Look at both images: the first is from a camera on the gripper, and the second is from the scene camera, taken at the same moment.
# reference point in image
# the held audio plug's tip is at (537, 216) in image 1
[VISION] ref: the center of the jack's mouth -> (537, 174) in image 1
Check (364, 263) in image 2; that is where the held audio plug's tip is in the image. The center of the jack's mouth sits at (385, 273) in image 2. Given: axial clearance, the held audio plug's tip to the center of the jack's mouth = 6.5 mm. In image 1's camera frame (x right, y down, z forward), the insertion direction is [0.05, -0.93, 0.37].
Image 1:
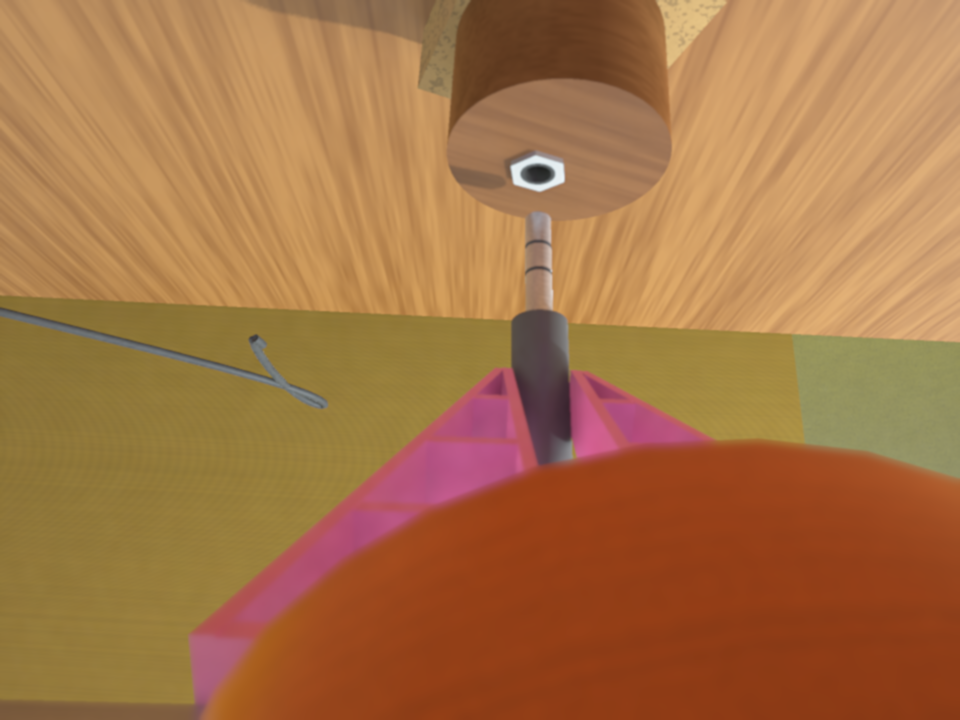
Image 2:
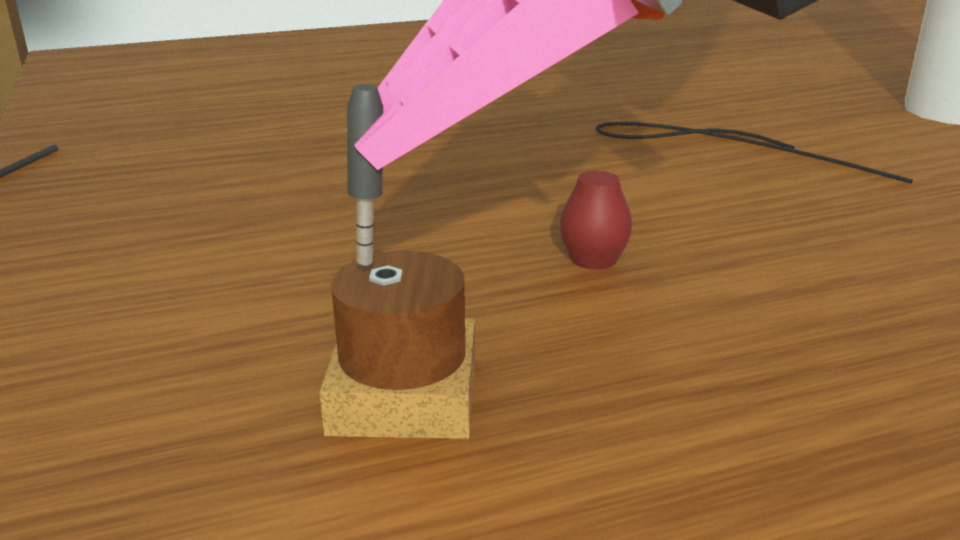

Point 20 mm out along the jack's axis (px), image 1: (535, 246)
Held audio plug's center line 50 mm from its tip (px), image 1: (540, 403)
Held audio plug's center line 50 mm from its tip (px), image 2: (365, 141)
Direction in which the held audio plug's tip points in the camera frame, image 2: [-0.07, 0.88, 0.47]
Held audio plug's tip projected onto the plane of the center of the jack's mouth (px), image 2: (365, 277)
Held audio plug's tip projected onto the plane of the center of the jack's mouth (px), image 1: (538, 194)
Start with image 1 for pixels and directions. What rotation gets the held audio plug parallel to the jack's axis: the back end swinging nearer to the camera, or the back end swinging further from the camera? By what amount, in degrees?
Further, 4°
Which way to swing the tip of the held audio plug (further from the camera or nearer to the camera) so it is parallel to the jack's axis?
Nearer
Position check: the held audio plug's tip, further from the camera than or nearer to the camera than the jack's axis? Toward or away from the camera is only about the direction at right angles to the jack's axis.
Further
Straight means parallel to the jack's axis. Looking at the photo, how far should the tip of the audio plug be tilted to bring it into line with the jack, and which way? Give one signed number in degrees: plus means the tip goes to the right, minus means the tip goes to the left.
2°
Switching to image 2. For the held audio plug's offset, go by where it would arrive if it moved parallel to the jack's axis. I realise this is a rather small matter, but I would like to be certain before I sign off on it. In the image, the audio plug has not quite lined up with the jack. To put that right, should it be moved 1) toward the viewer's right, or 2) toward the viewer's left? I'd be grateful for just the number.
1
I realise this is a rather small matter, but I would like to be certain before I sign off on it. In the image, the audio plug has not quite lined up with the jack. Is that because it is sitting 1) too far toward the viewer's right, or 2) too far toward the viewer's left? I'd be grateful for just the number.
2
